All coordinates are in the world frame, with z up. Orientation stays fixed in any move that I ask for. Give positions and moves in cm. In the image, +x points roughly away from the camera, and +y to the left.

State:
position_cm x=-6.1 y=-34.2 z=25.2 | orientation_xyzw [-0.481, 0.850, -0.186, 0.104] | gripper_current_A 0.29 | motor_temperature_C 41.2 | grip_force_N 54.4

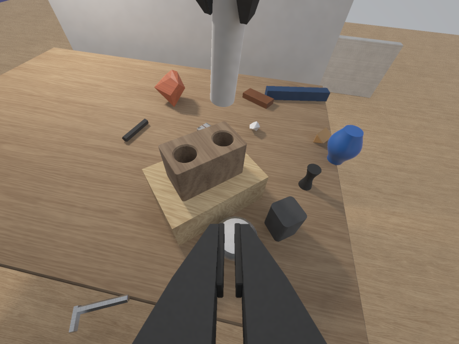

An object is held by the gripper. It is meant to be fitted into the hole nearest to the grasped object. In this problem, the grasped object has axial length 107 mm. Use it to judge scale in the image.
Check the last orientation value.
[-0.481, 0.850, -0.186, 0.104]
